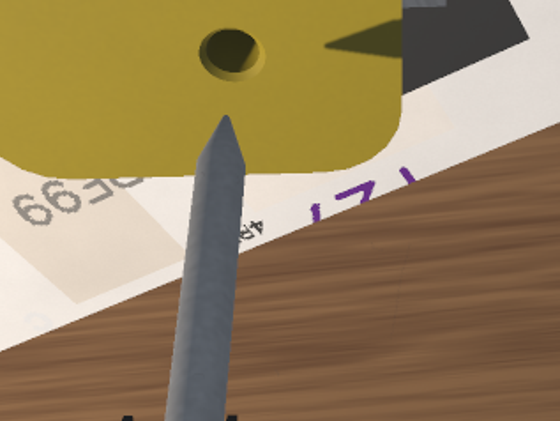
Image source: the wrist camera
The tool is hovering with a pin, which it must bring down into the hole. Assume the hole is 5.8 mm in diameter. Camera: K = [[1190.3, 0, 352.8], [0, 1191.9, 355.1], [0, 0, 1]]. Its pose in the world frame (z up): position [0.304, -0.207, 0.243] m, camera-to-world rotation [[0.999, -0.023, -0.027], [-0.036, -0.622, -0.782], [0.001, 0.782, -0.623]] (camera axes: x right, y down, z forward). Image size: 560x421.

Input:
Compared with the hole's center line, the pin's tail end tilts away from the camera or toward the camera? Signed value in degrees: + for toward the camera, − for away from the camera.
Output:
0

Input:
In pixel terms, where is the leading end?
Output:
(226, 117)

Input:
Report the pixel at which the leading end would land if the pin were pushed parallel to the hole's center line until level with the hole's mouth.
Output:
(232, 55)

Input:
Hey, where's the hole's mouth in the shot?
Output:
(232, 55)

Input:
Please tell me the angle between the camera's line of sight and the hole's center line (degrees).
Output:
38°

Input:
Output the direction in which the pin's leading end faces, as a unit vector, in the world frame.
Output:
[0.00, 0.00, -1.00]

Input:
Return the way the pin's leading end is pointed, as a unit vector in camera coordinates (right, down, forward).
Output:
[0.00, -0.78, 0.62]

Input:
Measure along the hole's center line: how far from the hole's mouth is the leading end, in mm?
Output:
10.3 mm

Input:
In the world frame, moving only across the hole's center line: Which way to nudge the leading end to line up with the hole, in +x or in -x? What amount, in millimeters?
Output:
0.0 mm

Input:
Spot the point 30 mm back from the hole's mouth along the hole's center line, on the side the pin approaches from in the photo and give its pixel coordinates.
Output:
(212, 257)

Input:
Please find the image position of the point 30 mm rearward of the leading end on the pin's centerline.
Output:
(202, 343)

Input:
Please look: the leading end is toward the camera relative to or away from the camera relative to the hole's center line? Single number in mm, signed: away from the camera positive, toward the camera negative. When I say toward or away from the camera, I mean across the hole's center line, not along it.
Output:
0.0
